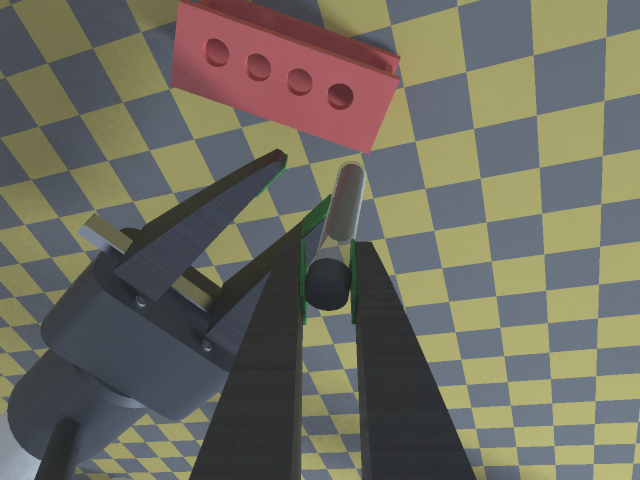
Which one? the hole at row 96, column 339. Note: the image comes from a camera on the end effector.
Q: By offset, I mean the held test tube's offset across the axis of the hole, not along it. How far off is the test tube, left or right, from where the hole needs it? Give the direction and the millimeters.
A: 10.6 mm right
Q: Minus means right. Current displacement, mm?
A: -10.6 mm
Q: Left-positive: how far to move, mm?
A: 10.6 mm
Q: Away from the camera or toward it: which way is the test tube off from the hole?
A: away
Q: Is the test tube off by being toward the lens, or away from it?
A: Away from the lens, 6.7 mm.
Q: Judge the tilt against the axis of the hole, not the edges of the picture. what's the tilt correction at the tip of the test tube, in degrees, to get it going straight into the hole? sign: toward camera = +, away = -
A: -2°
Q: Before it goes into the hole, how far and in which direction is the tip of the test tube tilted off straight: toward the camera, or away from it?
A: 2° toward the camera
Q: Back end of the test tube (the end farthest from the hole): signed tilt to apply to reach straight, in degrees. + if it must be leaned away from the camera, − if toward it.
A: -2°
